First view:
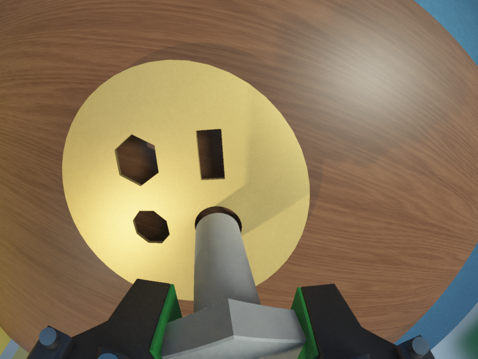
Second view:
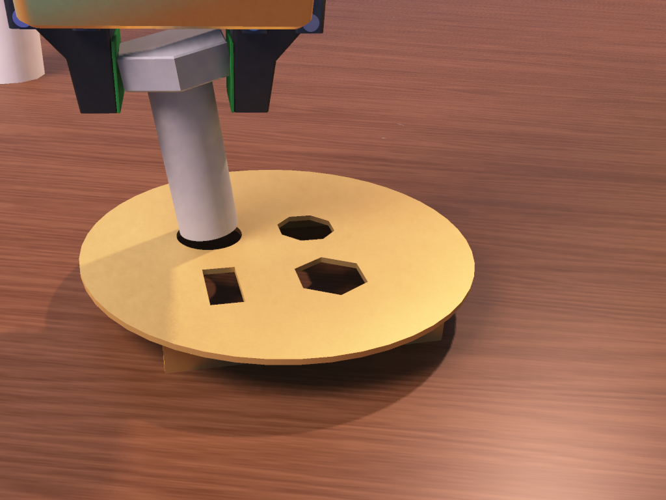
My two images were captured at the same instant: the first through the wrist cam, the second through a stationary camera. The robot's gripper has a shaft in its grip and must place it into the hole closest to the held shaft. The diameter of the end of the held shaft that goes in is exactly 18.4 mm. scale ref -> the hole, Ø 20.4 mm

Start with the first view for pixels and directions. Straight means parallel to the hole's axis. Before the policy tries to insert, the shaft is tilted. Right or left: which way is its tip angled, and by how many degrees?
Left, 8.6 degrees
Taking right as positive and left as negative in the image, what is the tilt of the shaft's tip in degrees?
-8.6°
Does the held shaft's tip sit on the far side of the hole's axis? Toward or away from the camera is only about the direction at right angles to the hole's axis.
Yes
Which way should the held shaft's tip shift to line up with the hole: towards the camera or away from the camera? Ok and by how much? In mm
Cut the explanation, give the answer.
Towards, 0.8 mm
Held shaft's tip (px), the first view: (217, 232)
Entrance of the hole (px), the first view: (218, 227)
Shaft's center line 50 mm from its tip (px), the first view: (232, 341)
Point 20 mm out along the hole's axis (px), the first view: (213, 257)
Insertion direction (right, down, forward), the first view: [0.01, -0.34, 0.94]
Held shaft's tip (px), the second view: (209, 226)
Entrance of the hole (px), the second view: (209, 234)
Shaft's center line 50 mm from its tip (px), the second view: (176, 70)
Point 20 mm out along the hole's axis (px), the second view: (207, 176)
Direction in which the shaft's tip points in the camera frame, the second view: [0.09, 0.86, 0.50]
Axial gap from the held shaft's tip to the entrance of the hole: 2.4 mm
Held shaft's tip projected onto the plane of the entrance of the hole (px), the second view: (209, 233)
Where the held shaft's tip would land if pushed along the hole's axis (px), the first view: (218, 228)
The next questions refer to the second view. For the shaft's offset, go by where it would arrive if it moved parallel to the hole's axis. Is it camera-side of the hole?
No.
